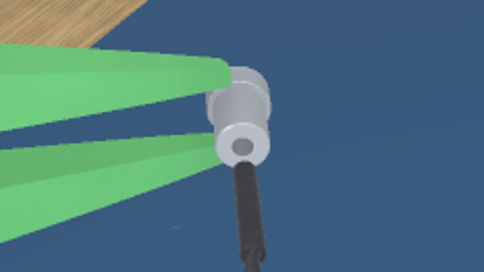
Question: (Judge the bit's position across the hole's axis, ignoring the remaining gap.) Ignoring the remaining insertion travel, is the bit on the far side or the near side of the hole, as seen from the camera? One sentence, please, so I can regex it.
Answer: It is on the near side.
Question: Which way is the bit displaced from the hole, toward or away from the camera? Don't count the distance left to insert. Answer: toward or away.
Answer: toward
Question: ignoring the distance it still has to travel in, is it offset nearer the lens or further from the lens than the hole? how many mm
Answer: nearer the lens, 14.1 mm
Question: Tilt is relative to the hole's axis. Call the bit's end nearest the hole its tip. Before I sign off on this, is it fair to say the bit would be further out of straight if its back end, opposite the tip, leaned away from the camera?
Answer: No
